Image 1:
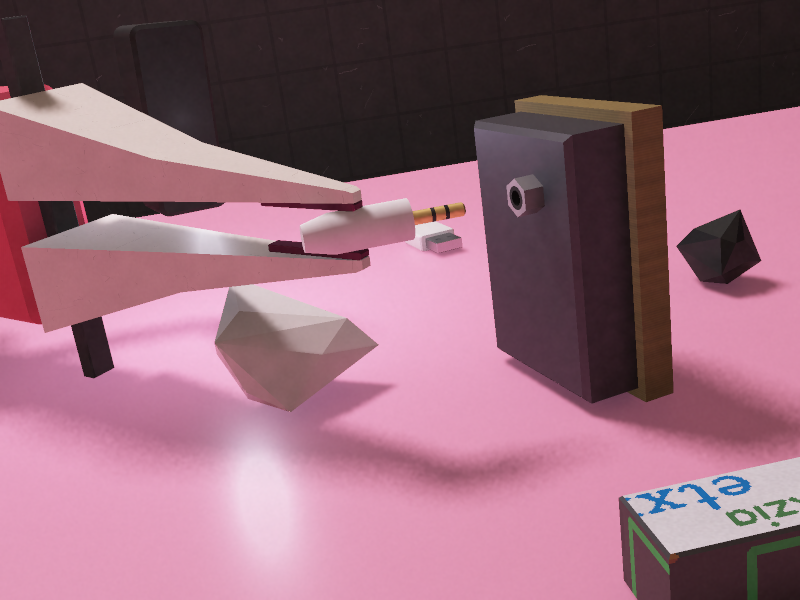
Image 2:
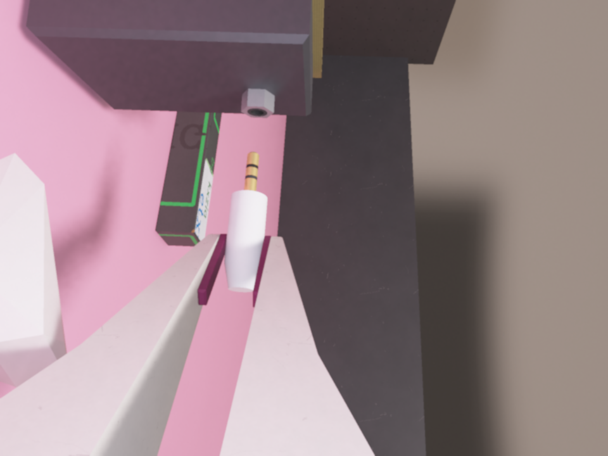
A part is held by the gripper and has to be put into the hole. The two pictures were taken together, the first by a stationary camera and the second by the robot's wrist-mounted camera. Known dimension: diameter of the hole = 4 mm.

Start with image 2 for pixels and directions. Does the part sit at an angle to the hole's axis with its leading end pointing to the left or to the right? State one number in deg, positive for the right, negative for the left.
1
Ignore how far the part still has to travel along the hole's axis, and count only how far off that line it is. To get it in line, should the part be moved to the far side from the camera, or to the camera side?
To the far side from the camera, 1.9 mm.
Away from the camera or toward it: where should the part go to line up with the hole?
Away from it
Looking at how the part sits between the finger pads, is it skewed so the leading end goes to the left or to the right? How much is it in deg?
right, 1 degree
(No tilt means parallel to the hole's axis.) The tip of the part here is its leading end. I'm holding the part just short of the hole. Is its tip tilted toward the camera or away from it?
Away from the camera.
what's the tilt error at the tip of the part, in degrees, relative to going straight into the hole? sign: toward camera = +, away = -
-10°
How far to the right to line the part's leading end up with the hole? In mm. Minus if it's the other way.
0.4
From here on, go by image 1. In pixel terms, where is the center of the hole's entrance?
[516, 198]
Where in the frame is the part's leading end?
[464, 208]
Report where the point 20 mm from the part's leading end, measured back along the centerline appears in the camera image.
[385, 223]
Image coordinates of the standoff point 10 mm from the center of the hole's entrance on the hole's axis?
[480, 206]
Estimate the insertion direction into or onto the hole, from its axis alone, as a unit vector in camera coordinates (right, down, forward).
[0.91, -0.25, 0.34]
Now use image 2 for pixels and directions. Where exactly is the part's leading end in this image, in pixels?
[253, 153]
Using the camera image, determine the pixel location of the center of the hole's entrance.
[257, 112]
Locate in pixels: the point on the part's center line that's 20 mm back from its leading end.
[247, 217]
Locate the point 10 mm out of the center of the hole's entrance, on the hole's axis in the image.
[255, 143]
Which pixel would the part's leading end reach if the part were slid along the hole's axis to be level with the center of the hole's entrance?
[256, 109]
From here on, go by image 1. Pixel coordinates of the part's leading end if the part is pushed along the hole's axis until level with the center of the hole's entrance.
[512, 197]
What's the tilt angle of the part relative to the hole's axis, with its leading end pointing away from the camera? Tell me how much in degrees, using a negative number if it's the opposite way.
-10
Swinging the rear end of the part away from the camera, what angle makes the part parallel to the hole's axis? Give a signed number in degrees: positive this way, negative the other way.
-10
